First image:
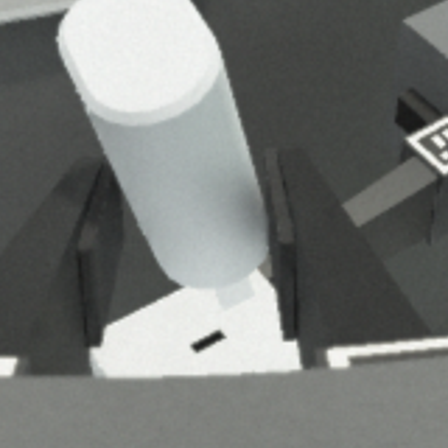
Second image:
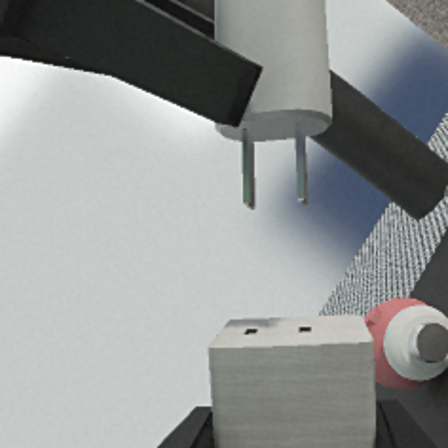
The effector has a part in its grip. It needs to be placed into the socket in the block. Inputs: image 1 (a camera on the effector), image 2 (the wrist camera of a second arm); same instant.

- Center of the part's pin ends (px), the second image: (276, 205)
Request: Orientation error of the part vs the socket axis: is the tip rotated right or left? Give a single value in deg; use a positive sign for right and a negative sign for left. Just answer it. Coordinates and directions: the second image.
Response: 0
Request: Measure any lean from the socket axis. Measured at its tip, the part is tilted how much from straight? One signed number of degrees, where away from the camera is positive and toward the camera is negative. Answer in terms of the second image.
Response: -11°
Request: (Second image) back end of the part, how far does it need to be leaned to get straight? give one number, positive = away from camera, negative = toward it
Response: -11°
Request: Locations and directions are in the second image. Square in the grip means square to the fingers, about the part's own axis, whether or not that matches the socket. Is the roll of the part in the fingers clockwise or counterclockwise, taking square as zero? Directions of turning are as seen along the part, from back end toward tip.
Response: Counterclockwise
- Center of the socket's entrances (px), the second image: (278, 330)
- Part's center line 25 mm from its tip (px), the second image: (272, 104)
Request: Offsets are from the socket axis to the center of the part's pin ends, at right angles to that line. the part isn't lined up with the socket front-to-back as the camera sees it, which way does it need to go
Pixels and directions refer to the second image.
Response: back, away from the camera
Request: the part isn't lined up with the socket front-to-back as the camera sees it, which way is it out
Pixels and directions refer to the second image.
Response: forward, toward the camera
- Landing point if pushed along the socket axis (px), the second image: (282, 331)
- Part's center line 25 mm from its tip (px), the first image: (195, 202)
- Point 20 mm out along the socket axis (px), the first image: (221, 310)
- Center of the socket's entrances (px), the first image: (224, 362)
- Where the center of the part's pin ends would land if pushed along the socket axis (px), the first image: (227, 356)
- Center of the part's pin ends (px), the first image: (223, 275)
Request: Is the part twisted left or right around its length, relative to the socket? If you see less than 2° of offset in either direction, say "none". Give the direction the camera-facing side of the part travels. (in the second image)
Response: Left
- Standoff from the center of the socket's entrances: 29.6 mm
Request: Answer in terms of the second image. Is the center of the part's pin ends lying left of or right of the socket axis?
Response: Right
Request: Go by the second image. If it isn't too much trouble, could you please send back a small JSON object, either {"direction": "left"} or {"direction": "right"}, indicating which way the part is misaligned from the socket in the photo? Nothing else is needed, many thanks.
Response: {"direction": "right"}
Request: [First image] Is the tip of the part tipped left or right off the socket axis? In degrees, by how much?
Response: 9° right
